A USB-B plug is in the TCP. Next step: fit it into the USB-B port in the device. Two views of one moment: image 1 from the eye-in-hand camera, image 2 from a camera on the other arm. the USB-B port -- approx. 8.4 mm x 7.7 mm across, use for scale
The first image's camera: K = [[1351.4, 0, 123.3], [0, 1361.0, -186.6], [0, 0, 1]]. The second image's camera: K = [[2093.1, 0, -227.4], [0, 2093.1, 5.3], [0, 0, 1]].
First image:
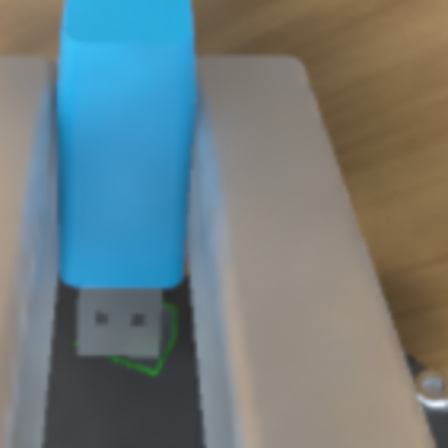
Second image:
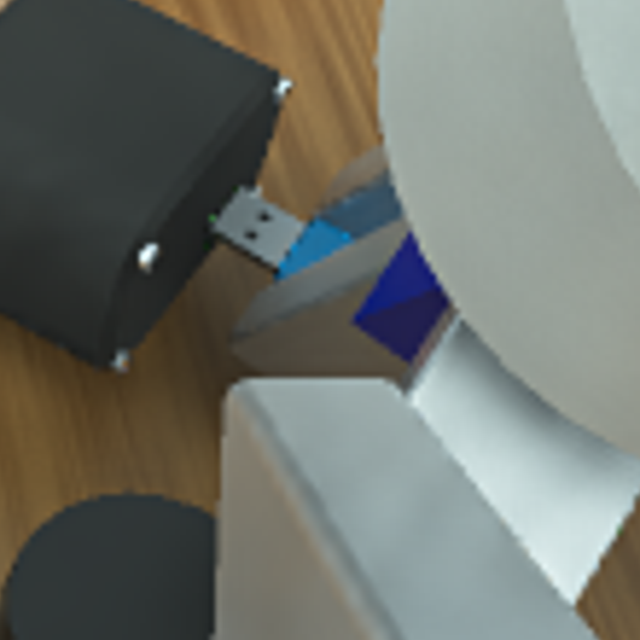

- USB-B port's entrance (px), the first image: [132, 328]
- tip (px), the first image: [118, 326]
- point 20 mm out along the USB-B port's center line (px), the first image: [123, 182]
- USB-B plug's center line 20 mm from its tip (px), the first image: [123, 185]
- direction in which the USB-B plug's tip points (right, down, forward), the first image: [-0.02, 0.85, 0.52]
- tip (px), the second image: [226, 214]
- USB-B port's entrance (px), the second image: [218, 221]
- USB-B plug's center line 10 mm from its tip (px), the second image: [283, 249]
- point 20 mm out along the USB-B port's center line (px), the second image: [338, 284]
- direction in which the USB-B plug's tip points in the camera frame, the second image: [-0.76, -0.47, 0.46]
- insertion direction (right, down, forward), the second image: [-0.80, -0.43, 0.41]
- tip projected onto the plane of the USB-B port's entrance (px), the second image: [223, 213]
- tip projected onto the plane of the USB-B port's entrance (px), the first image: [118, 329]
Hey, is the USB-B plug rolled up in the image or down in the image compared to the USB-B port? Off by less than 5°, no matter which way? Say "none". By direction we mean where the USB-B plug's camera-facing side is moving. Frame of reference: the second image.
down
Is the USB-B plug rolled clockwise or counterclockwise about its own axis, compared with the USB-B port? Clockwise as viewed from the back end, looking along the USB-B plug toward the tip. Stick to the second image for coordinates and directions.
counterclockwise
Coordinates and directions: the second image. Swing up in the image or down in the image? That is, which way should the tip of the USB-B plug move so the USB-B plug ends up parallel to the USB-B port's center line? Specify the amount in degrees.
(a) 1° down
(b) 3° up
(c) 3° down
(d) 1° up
c
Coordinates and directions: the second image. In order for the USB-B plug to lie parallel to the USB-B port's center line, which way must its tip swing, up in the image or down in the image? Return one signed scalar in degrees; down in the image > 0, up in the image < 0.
3
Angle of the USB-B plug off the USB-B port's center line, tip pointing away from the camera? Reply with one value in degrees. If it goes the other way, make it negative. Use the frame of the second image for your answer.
3
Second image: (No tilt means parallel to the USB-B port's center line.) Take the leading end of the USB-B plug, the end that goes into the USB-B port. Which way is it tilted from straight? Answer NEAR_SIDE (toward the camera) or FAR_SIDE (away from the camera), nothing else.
FAR_SIDE
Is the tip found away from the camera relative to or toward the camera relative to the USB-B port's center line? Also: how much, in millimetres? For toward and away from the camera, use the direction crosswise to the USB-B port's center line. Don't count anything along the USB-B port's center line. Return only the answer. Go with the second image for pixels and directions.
0 mm
